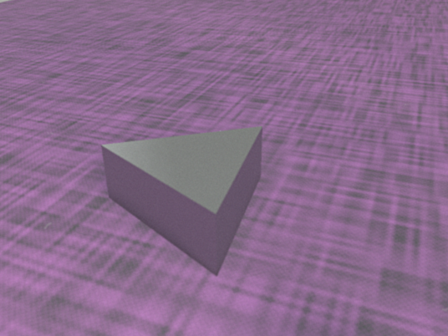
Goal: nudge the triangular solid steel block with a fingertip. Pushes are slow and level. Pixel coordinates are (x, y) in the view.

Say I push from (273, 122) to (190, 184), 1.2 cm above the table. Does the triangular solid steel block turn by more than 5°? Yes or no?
Yes
